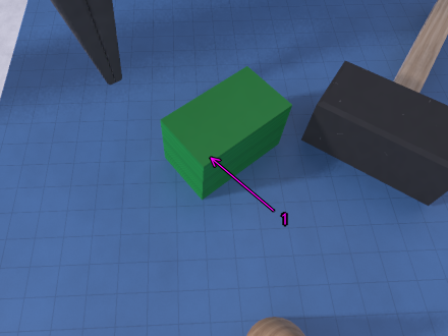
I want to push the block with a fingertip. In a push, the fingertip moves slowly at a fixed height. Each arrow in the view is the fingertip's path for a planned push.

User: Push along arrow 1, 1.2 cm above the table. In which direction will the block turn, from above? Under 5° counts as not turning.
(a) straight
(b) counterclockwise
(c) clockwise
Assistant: c
